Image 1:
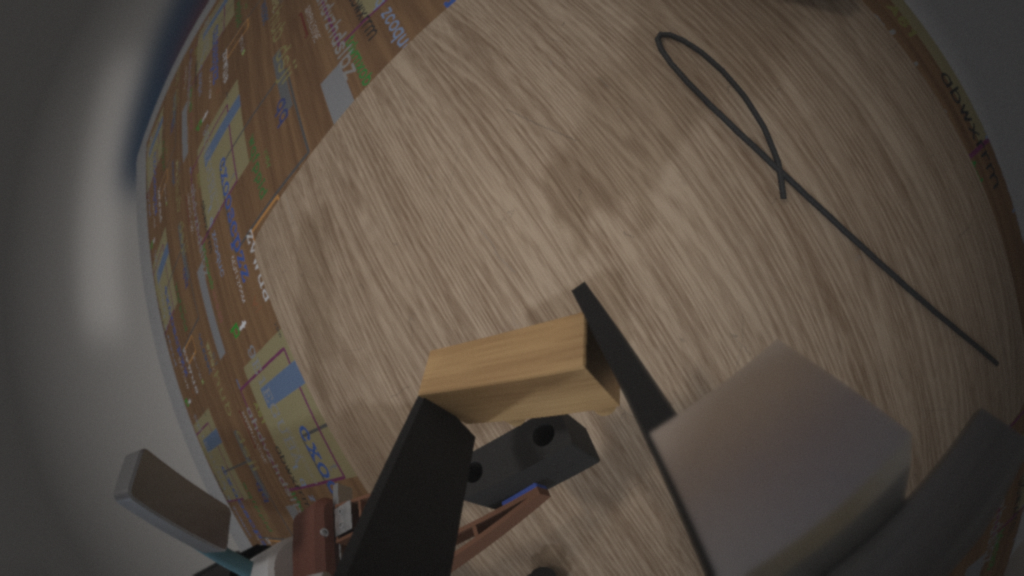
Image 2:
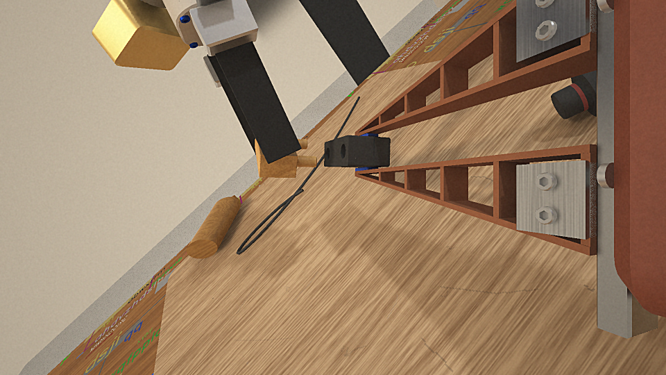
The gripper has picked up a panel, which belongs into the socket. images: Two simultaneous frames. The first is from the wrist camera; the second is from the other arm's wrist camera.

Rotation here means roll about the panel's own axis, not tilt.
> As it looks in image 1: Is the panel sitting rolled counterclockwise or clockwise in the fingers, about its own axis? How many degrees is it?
26° clockwise

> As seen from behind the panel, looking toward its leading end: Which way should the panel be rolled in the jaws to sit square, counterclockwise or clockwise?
Counterclockwise

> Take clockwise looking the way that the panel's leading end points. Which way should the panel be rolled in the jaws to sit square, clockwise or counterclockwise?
Counterclockwise
